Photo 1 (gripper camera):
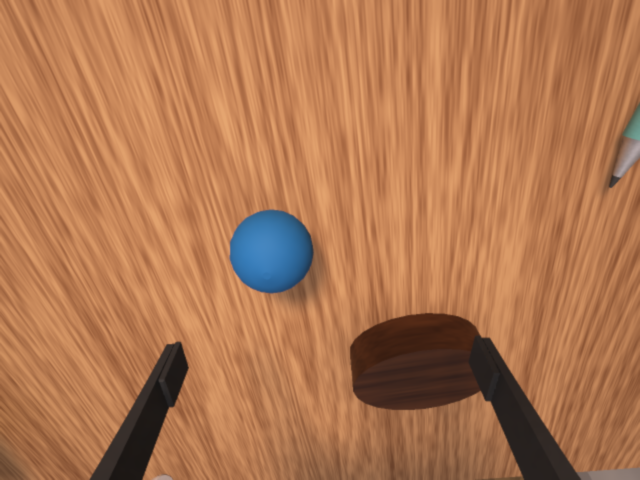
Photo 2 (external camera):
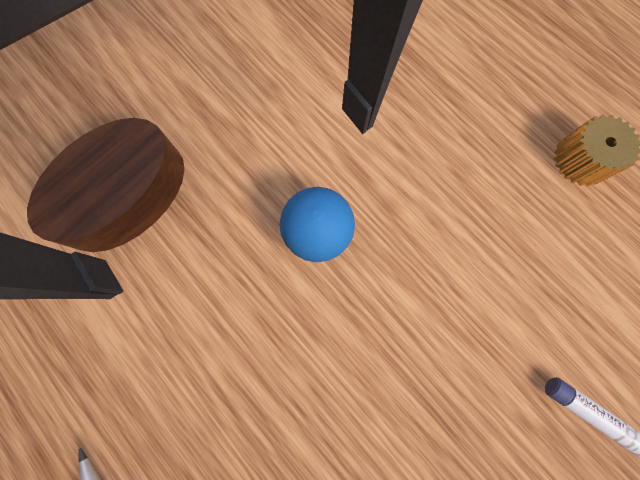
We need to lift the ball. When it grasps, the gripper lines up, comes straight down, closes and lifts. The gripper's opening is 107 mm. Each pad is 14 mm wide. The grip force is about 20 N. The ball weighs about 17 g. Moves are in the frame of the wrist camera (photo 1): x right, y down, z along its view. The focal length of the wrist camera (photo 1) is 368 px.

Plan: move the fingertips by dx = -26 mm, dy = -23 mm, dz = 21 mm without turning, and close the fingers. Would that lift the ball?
No.

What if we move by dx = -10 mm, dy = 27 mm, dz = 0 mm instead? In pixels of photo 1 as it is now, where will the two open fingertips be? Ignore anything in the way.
(158, 424) and (443, 419)

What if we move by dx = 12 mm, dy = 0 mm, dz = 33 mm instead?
(236, 332) and (467, 327)

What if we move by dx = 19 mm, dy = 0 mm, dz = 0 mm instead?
(234, 354) and (520, 348)

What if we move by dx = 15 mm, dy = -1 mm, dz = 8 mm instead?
(230, 345) and (499, 339)
